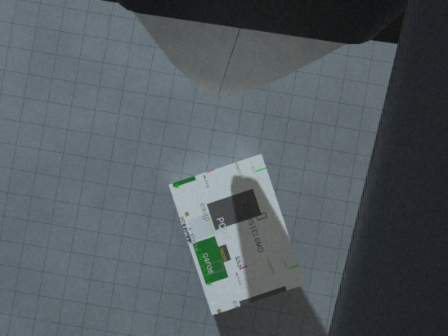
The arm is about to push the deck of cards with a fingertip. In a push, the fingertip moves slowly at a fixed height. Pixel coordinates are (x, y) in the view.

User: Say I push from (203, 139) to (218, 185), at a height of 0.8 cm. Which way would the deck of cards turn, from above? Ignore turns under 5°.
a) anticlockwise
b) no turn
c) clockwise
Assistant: b
